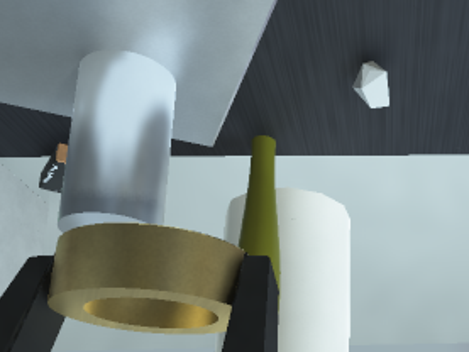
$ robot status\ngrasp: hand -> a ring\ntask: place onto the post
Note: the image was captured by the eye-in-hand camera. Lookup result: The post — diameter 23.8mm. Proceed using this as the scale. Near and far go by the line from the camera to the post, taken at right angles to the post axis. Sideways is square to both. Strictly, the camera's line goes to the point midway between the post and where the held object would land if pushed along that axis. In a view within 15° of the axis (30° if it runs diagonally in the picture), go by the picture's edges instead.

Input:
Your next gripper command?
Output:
Shift the ring 11.2 mm to the left and 14.3 mm away from the viewer. Then slide it straight on.
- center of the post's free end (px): (111, 232)
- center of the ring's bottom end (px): (159, 256)
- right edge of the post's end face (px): (162, 238)
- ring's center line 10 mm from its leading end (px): (155, 297)
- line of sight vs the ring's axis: 72.2°
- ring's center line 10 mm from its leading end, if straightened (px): (156, 297)
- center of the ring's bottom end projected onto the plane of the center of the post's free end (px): (163, 216)
